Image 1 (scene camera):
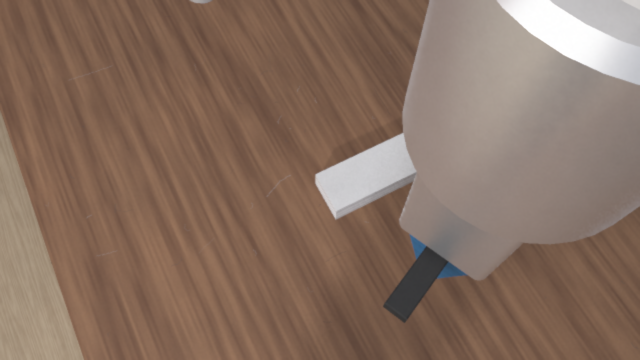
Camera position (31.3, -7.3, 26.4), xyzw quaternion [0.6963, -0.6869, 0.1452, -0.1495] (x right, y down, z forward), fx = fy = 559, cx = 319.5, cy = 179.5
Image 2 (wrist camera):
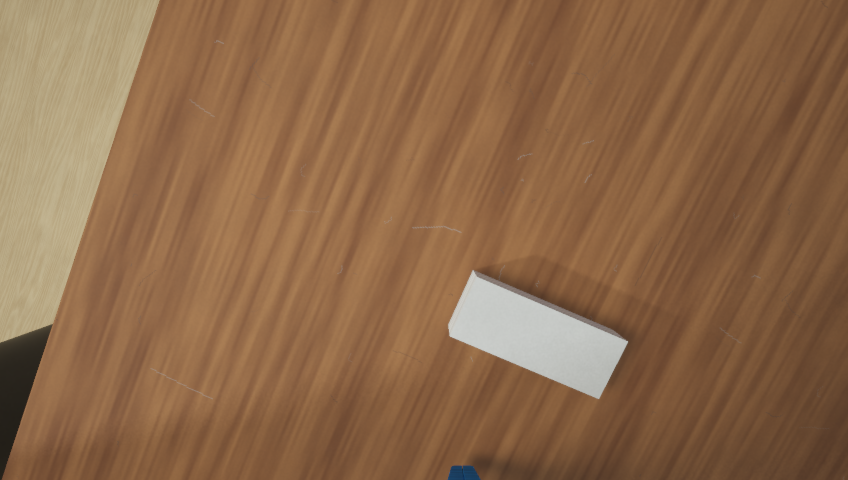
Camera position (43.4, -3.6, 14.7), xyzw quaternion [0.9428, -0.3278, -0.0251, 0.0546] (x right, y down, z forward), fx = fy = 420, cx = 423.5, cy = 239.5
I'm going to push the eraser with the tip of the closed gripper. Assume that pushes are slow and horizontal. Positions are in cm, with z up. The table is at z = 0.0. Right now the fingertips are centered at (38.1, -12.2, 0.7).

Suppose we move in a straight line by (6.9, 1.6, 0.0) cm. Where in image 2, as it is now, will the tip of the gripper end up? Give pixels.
(593, 319)

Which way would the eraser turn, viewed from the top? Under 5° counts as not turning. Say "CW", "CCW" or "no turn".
CCW
